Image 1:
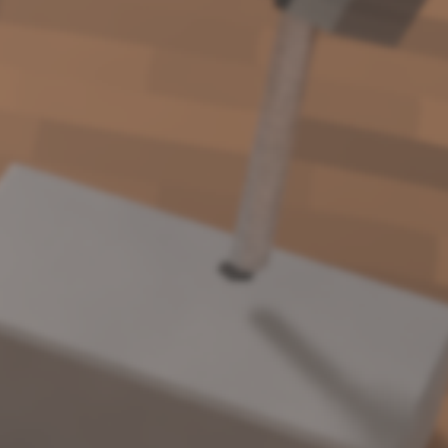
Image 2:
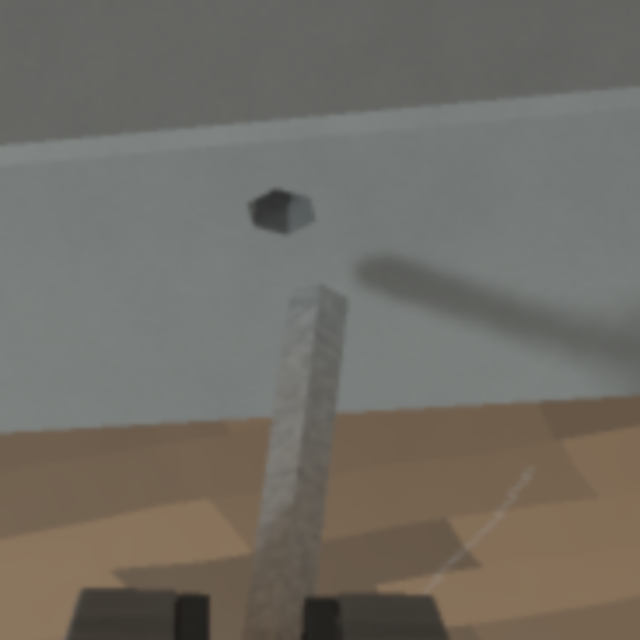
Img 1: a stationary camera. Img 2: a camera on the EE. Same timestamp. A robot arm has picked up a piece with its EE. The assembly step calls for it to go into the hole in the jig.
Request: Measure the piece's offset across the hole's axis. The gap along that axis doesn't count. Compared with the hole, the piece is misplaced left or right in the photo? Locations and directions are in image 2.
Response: Right
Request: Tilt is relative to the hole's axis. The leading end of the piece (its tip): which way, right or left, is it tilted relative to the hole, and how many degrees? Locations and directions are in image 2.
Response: Right, 3°
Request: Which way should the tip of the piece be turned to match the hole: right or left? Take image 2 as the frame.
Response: Left
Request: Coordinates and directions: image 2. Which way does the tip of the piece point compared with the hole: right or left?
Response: Right
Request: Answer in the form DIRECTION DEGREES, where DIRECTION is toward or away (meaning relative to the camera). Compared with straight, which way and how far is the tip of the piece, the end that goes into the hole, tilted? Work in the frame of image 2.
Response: away 6
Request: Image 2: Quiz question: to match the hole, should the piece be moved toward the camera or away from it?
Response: Toward it
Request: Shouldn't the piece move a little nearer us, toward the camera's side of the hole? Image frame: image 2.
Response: Yes
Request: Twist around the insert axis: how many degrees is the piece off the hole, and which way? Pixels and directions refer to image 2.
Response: 13°, clockwise
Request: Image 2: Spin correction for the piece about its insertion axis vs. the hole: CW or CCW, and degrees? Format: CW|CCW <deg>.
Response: CCW 13
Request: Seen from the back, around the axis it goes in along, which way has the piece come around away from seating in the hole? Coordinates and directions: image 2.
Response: Clockwise
